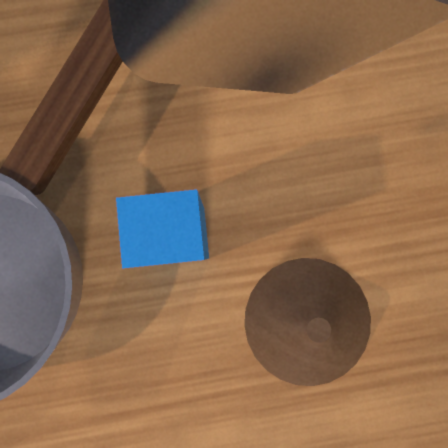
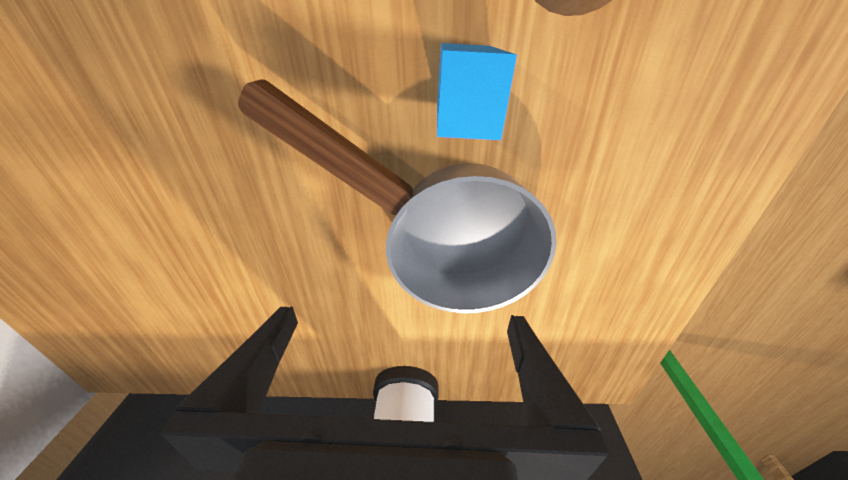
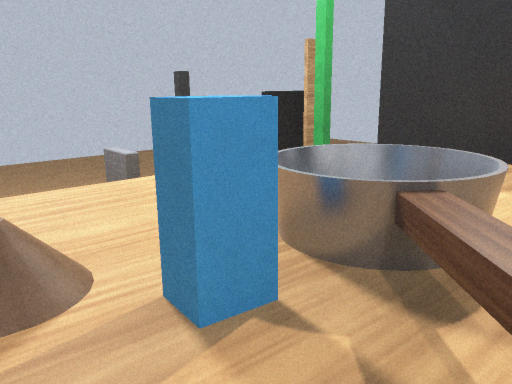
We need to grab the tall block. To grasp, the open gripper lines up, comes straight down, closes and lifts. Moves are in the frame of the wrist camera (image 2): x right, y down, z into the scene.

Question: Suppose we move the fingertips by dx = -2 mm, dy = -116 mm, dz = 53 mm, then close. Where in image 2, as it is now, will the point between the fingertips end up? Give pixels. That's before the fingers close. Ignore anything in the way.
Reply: [404, 87]

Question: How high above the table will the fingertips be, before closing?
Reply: 51 mm

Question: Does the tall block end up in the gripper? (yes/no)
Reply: no

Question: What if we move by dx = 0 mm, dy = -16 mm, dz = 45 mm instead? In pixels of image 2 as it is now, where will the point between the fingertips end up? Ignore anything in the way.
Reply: [407, 267]

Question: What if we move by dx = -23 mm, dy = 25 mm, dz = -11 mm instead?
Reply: [335, 398]

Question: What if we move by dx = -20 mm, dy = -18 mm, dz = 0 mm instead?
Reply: [350, 272]

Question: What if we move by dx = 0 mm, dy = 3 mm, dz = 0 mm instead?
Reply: [401, 325]

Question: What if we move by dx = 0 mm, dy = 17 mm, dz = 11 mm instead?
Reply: [404, 352]

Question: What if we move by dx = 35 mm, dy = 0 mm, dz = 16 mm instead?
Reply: [482, 309]

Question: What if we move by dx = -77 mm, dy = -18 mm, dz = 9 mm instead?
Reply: [219, 269]

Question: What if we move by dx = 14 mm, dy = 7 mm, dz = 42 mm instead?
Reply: [433, 312]
